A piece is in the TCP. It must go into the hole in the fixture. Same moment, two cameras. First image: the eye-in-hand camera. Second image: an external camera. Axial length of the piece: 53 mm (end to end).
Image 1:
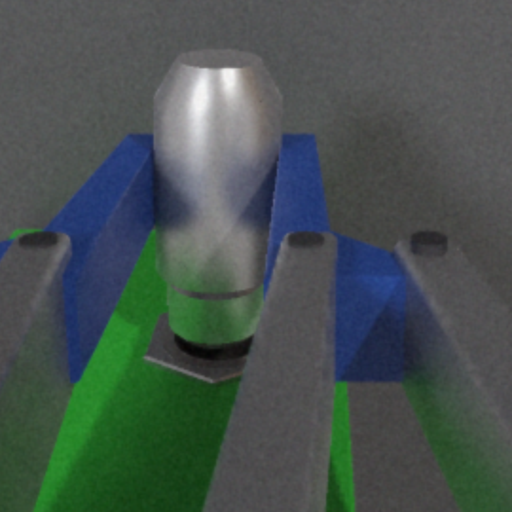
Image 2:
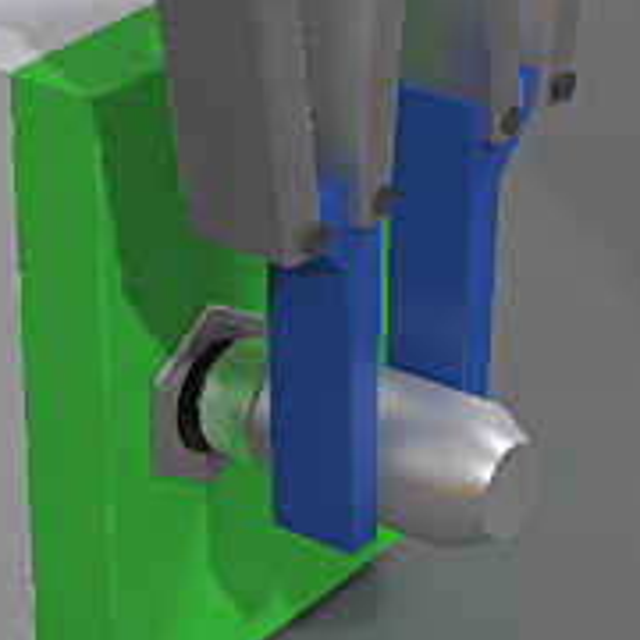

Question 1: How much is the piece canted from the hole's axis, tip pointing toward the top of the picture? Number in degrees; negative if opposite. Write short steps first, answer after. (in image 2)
Tip at (224, 389)
50 mm back along its center line: (495, 485)
If it were straight, that would be at (500, 489)
The difference has a component of 2.4 px toward the top of the picture
At about 7.02 px/mm, that's 2.4 / 7.02 = 0.3 mm
Its back end leans asin(0.3 / 50) = 0° that way
Answer: 0
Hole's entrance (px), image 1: (222, 334)
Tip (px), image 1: (216, 330)
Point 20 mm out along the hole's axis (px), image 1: (220, 237)
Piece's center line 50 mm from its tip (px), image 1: (218, 74)
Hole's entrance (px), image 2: (212, 395)
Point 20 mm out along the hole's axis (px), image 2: (318, 434)
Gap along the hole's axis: 1.5 mm
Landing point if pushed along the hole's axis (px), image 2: (216, 387)
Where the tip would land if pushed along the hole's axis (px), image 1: (216, 337)

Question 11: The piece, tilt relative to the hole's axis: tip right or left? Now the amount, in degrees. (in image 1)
Left, 1°

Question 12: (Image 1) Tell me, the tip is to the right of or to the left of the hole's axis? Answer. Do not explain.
Left

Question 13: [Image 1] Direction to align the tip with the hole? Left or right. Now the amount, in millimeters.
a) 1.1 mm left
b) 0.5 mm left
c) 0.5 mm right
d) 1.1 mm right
d
